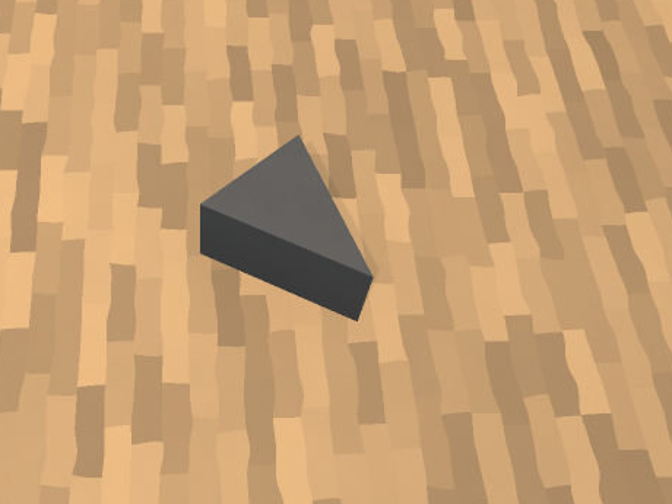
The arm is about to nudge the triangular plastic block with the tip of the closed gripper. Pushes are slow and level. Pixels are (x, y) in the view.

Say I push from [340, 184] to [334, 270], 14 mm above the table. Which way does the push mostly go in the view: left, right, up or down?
down

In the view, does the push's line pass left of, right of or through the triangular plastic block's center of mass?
Right of it

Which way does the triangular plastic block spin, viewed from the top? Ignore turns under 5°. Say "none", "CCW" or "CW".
CW
